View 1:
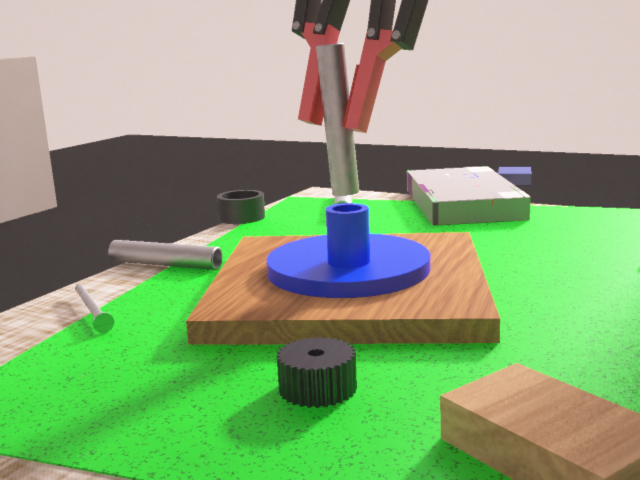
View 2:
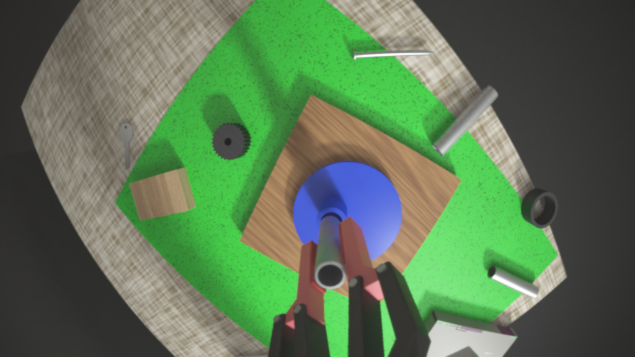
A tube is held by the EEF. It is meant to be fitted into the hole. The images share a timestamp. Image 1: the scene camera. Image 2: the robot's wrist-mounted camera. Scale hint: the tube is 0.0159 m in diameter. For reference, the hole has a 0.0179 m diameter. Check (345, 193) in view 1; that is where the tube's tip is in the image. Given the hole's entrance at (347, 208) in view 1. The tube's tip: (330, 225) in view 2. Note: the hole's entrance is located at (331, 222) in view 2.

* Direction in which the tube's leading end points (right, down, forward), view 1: [0.11, 0.97, 0.23]
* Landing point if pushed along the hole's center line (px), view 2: (330, 222)
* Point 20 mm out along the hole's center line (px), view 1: (345, 174)

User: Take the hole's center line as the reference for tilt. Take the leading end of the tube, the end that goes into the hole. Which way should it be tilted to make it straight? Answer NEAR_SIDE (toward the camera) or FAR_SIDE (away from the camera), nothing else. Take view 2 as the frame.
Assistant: NEAR_SIDE

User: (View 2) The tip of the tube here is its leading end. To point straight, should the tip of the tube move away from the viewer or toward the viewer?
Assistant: toward
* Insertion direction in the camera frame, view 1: [0.05, 0.96, 0.27]

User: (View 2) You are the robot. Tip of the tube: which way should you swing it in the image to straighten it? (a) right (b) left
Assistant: a
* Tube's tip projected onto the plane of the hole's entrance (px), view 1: (346, 208)
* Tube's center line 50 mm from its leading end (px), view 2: (330, 250)
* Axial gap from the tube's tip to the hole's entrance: 9.0 mm
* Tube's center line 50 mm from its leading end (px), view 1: (336, 106)
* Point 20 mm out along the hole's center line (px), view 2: (329, 231)
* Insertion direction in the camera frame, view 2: [0.11, -0.18, 0.98]
